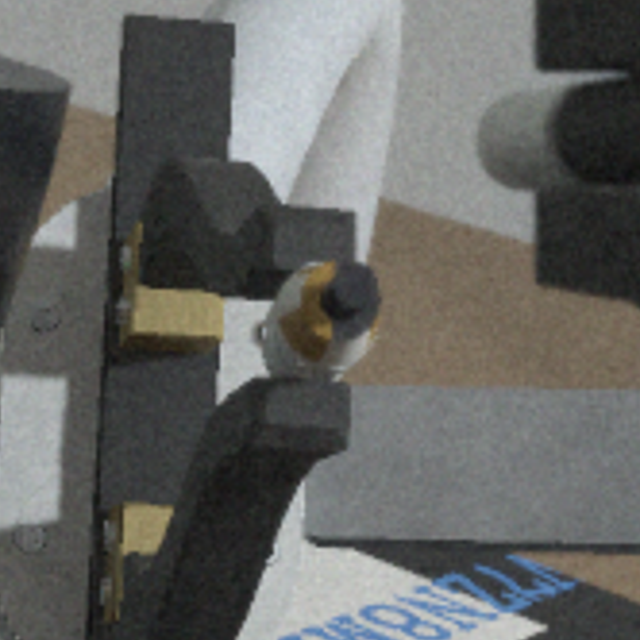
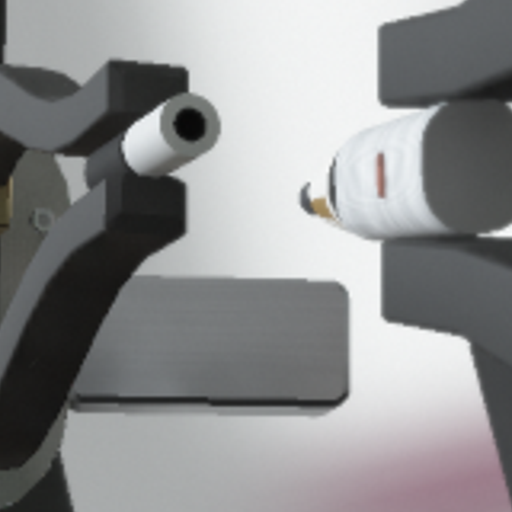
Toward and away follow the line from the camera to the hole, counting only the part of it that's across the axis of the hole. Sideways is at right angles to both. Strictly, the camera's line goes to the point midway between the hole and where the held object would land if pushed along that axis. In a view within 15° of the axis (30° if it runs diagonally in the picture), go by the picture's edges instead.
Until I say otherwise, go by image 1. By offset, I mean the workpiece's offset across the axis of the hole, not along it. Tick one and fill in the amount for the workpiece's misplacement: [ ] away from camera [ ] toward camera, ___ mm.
Toward camera, 8.0 mm
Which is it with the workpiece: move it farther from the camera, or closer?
Move it farther from the camera, 8.0 mm.
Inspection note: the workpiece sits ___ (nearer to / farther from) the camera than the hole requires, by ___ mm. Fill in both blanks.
Nearer to, 8.0 mm
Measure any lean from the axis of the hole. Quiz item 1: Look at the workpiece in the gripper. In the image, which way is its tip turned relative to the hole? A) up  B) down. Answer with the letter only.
A
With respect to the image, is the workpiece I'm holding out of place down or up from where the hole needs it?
down
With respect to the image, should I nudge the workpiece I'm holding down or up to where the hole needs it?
up
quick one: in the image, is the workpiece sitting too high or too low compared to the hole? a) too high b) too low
b
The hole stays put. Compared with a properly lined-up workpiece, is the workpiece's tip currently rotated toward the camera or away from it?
The tip is rotated 10° toward the camera.
